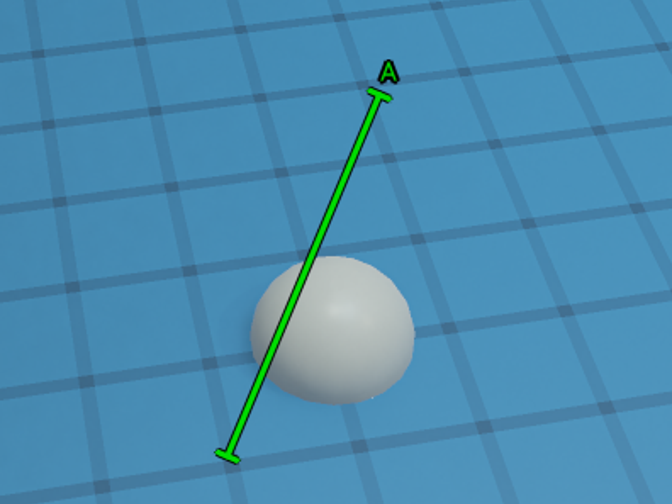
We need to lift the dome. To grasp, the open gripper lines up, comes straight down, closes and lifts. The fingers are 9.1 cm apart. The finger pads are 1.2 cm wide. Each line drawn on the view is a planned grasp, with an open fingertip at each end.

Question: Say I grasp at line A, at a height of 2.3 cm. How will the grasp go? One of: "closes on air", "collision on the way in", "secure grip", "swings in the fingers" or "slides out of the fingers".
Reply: closes on air
